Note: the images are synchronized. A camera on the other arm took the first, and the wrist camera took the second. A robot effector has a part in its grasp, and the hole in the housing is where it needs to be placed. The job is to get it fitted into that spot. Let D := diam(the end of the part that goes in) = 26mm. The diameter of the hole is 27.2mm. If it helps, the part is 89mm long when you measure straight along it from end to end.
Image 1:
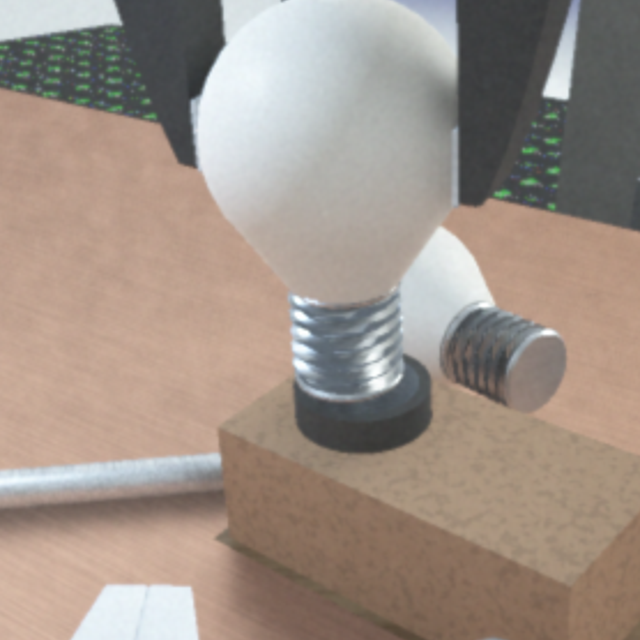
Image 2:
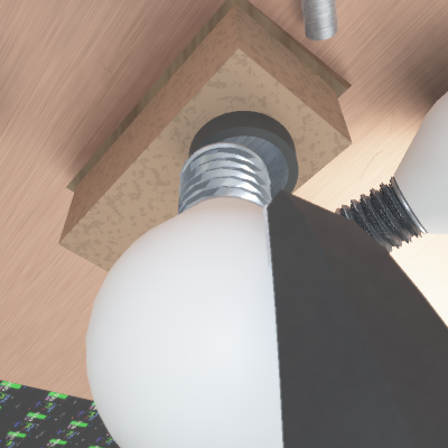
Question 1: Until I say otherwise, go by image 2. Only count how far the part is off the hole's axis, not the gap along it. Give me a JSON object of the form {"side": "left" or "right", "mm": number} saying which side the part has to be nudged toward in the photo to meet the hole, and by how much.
{"side": "right", "mm": 5.4}

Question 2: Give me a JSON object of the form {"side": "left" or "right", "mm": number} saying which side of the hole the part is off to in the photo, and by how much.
{"side": "left", "mm": 5.4}

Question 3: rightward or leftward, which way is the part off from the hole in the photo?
leftward

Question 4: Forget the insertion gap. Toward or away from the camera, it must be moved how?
Away from the camera
